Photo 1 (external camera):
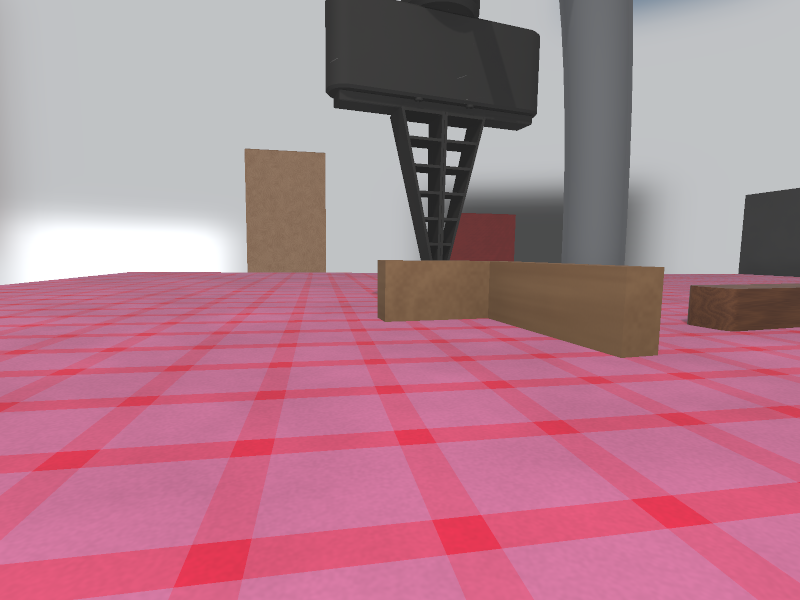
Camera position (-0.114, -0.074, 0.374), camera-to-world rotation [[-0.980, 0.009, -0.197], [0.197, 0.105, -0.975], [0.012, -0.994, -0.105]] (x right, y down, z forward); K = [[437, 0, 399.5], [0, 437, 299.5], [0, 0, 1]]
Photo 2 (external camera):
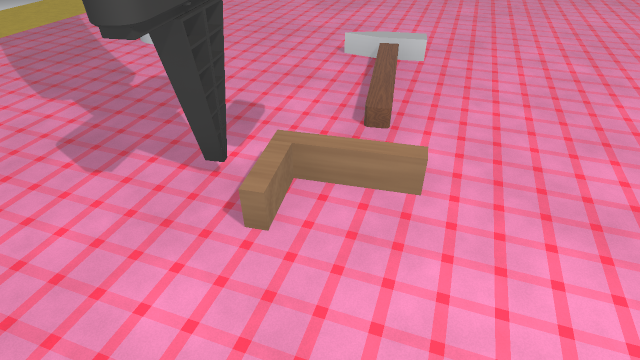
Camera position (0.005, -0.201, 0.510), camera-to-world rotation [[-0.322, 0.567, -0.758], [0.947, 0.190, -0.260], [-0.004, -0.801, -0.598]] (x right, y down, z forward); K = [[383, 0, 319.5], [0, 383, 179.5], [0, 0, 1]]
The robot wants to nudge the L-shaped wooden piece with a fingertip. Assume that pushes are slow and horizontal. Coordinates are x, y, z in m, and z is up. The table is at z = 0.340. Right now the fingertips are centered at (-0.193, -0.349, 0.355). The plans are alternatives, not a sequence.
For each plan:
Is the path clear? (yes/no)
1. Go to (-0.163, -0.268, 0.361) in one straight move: no
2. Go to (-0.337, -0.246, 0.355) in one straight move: no
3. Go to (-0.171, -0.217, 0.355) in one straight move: no
